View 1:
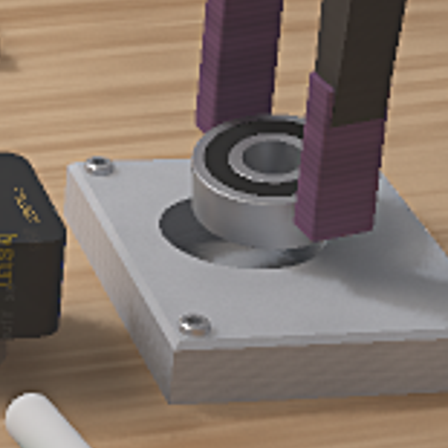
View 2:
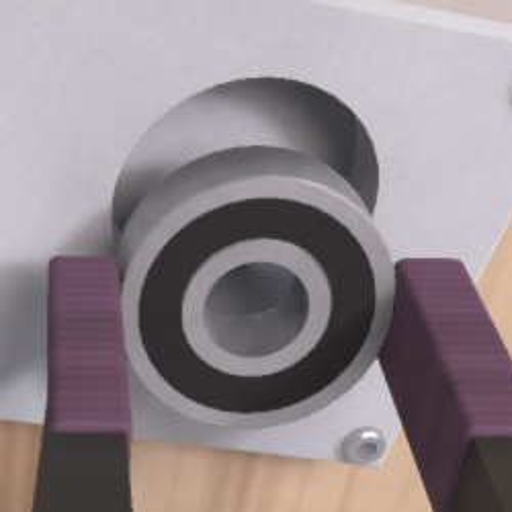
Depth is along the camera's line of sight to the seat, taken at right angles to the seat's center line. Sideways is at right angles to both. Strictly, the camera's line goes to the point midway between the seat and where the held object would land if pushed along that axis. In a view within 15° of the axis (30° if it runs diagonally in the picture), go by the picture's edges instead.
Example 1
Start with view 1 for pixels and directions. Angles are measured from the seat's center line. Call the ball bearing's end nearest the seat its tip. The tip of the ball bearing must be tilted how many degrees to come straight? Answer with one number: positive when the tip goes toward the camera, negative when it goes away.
+9.3°
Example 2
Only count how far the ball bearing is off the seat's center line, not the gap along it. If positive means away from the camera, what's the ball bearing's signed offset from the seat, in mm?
+3.3 mm
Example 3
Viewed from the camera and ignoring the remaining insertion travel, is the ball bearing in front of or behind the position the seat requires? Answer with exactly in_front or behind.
behind
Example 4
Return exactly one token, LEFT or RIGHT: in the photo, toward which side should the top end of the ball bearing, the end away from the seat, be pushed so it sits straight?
RIGHT
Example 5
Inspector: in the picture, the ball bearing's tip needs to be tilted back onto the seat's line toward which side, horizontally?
Left
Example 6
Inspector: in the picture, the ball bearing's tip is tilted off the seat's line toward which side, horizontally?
Right
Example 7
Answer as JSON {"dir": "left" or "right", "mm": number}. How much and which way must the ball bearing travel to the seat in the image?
{"dir": "left", "mm": 5.8}
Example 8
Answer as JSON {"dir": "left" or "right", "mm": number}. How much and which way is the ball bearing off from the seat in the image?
{"dir": "right", "mm": 5.8}
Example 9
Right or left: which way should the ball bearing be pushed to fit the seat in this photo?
It should be pushed to the left.
